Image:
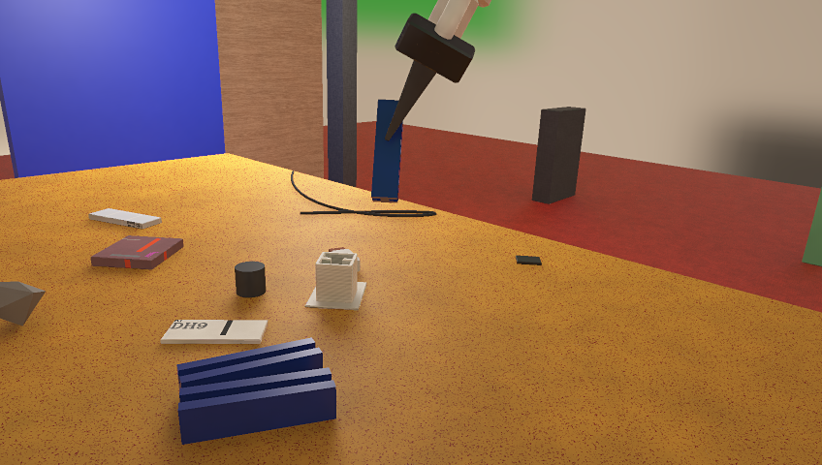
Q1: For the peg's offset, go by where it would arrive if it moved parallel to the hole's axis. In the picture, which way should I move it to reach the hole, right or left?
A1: left
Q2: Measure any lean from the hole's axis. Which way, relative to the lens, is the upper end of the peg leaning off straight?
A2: Away from the lens
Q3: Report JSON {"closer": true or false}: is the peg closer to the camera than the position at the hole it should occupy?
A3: {"closer": false}
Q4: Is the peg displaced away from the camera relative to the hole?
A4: Yes
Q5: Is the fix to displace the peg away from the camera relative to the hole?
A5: No
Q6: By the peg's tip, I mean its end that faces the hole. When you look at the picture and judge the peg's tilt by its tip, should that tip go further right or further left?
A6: The tip should go further right.
